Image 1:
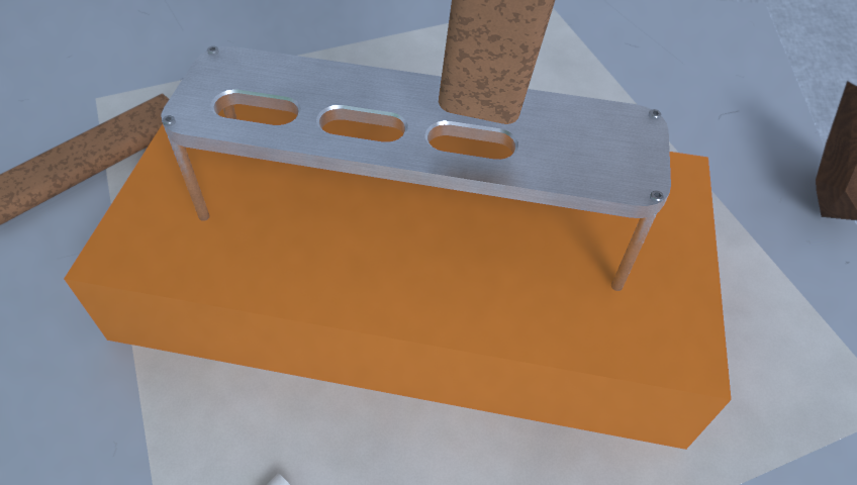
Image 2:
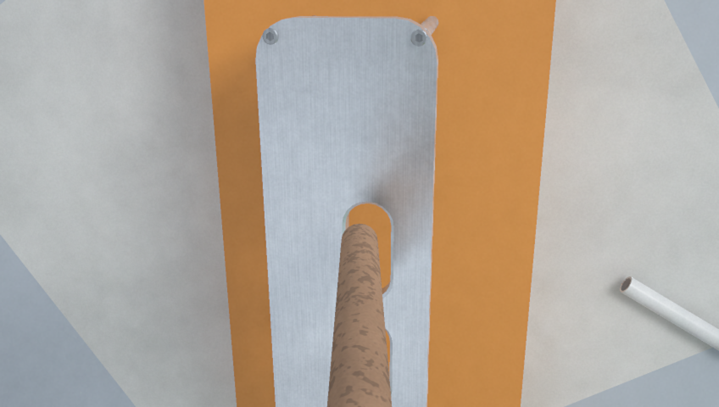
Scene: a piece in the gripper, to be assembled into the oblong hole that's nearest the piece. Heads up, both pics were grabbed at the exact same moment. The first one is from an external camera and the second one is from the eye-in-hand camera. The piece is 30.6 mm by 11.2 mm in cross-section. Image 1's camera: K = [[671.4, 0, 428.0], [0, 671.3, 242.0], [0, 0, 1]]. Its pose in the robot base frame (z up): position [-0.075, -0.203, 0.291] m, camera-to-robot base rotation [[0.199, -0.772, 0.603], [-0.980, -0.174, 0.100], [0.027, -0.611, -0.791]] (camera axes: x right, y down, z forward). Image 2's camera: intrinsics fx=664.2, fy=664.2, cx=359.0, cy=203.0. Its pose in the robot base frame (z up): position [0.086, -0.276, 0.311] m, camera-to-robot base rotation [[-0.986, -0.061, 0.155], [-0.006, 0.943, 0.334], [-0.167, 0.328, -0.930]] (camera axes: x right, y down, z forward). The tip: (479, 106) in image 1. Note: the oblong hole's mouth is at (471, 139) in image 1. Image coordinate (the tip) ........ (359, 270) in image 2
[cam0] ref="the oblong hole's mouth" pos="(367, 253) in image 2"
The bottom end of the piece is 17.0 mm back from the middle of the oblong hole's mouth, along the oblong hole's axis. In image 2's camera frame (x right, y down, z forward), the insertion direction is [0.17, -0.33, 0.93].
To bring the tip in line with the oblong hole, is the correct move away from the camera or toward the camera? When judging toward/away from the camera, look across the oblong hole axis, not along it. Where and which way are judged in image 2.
Away
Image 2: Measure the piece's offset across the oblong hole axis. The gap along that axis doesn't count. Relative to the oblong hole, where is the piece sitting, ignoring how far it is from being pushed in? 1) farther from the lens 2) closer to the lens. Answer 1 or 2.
2
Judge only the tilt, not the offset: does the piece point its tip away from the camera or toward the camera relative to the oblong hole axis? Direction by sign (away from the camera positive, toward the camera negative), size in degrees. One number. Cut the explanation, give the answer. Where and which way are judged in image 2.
7.6
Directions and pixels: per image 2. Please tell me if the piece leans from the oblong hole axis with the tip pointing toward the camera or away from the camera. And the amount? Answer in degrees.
Away, 7.6°
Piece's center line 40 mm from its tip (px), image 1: (496, 26)
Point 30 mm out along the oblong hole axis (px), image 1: (478, 77)
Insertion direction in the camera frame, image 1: [-0.03, 0.61, 0.79]
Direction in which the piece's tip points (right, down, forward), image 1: [-0.07, 0.46, 0.89]
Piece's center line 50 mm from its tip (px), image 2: (359, 344)
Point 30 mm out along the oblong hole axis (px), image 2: (352, 293)
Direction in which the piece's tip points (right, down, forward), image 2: [0.00, -0.26, 0.97]
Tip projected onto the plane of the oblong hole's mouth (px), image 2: (367, 249)
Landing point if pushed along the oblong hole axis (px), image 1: (475, 140)
